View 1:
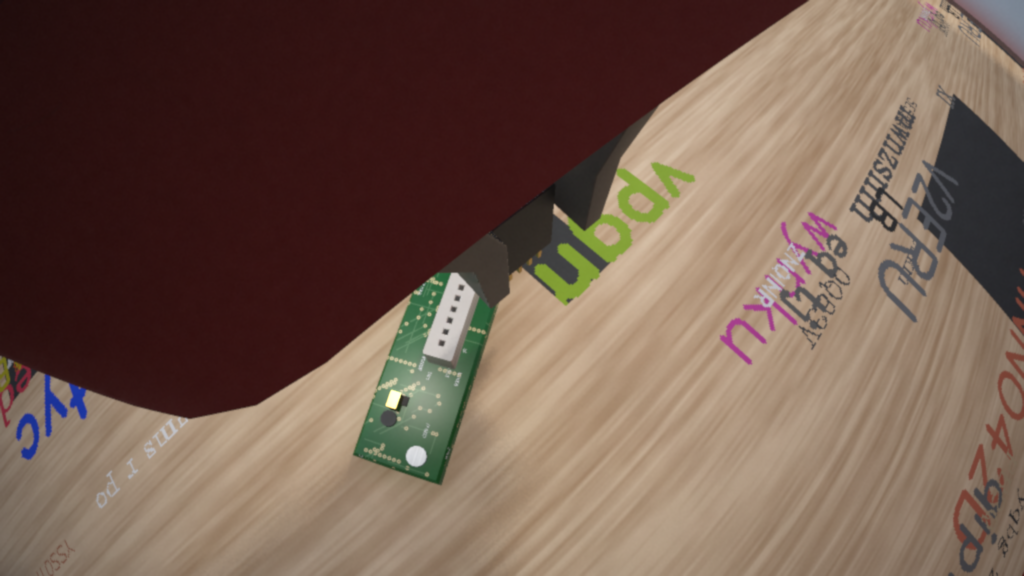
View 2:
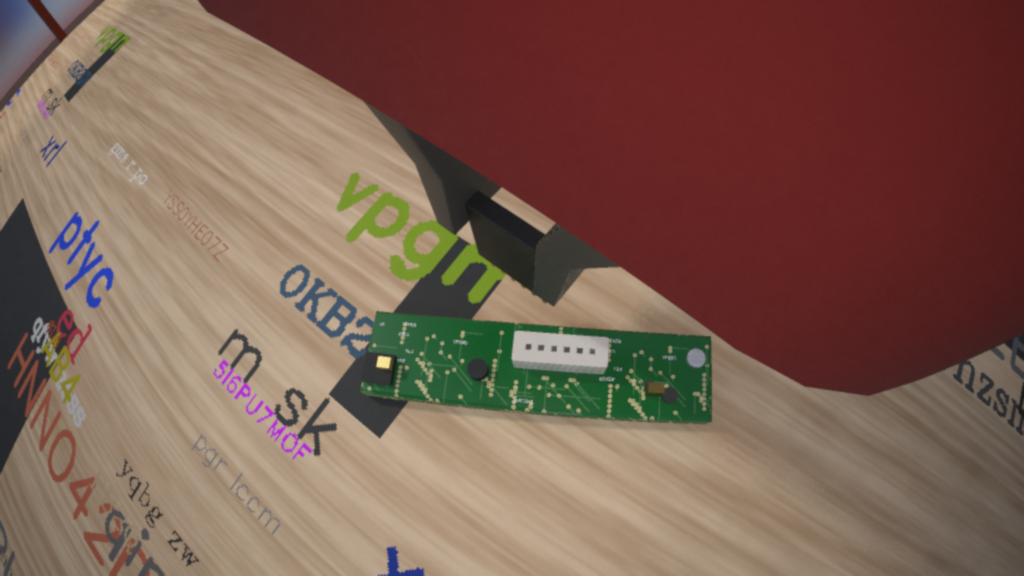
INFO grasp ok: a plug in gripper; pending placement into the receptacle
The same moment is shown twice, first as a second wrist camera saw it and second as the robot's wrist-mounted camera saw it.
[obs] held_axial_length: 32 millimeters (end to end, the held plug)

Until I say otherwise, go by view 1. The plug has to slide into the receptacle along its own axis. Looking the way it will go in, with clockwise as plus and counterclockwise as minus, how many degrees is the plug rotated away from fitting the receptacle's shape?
+33°

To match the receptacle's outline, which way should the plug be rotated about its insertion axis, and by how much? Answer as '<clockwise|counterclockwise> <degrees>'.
counterclockwise 33

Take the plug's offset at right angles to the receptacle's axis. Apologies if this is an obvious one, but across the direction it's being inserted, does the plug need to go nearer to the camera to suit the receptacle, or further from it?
nearer

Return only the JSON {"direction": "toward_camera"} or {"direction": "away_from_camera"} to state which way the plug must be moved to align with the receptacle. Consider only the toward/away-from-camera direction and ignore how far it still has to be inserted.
{"direction": "toward_camera"}
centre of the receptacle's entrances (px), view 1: (451, 314)
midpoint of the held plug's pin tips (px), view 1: (514, 275)
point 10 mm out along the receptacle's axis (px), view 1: (447, 300)
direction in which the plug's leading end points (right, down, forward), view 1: [0.03, 0.43, 0.90]
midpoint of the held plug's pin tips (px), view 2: (518, 282)
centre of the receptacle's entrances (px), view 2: (560, 348)
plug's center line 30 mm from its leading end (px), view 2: (511, 228)
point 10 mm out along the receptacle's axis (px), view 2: (561, 337)
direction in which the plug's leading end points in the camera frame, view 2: [0.07, 0.37, 0.92]
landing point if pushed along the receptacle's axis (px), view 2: (520, 295)
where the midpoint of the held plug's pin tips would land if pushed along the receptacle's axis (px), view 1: (514, 288)
